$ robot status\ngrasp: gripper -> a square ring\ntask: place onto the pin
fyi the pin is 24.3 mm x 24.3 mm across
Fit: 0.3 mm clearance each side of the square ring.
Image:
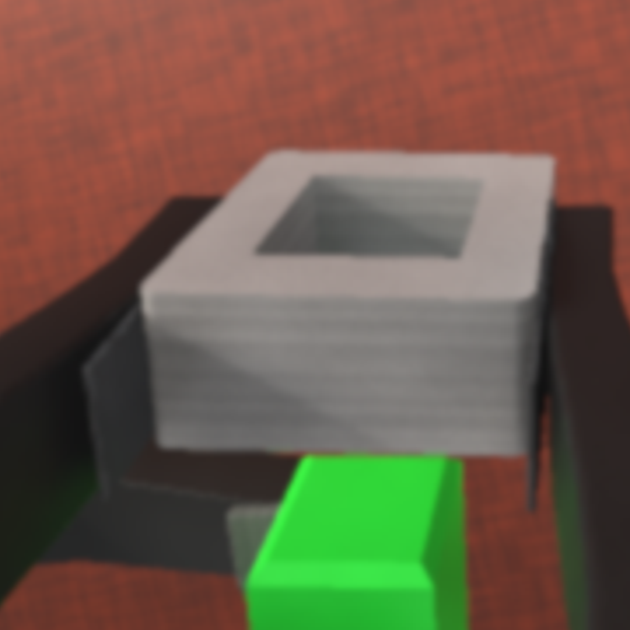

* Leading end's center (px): [384, 347]
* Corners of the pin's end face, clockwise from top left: [312, 456], [445, 457], [420, 562], [265, 560]
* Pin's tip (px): [362, 505]
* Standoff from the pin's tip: 25 mm
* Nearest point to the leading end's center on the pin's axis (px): [351, 346]
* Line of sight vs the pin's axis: 51°
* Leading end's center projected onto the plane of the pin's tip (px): [394, 506]

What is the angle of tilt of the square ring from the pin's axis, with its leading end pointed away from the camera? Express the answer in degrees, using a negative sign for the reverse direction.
-1

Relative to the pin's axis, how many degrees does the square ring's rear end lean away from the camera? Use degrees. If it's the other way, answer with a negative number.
1

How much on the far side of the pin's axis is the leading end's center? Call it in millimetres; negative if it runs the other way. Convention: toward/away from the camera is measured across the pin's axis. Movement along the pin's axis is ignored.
-1

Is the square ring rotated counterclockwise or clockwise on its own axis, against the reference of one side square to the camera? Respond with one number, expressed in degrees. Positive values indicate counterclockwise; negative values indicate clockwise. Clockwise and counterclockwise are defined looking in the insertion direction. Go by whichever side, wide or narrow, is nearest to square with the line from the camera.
-14
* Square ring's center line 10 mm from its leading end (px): [382, 279]
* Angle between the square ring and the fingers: 93°
